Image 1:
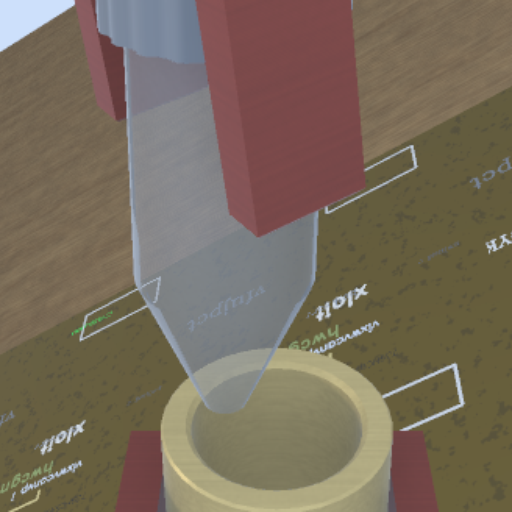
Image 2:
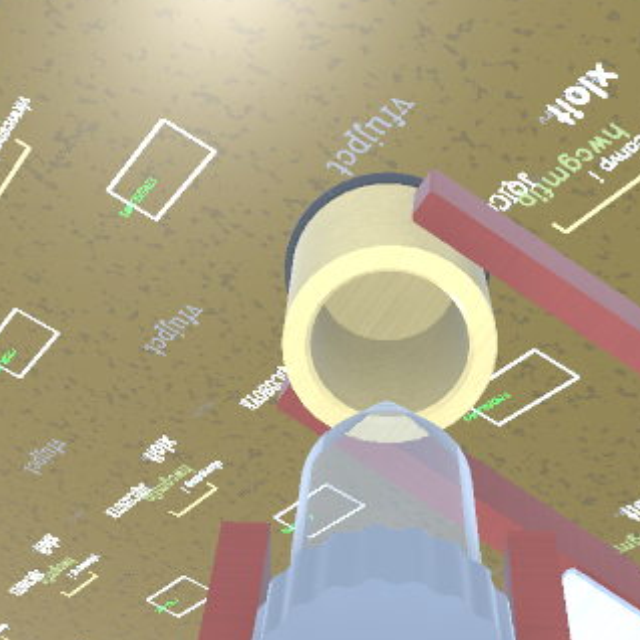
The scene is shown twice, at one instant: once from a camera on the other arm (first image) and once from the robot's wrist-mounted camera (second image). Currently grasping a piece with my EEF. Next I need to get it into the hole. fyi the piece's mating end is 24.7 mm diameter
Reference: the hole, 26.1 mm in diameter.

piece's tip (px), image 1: (225, 399)
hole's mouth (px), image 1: (276, 420)
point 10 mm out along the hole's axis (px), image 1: (276, 369)
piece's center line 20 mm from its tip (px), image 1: (225, 283)
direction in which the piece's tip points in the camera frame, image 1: [-0.02, 0.91, 0.42]
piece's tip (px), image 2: (387, 419)
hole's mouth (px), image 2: (389, 347)
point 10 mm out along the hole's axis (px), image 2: (391, 375)
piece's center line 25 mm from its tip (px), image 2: (386, 498)
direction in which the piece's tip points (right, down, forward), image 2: [0.01, -0.27, 0.96]
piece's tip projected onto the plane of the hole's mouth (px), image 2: (386, 395)
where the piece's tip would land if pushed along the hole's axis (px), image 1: (226, 441)

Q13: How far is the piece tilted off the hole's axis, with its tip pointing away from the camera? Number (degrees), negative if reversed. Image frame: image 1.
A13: -2

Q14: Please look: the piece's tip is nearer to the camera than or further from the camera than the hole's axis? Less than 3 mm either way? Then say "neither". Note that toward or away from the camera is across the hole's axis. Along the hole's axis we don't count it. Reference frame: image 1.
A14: nearer
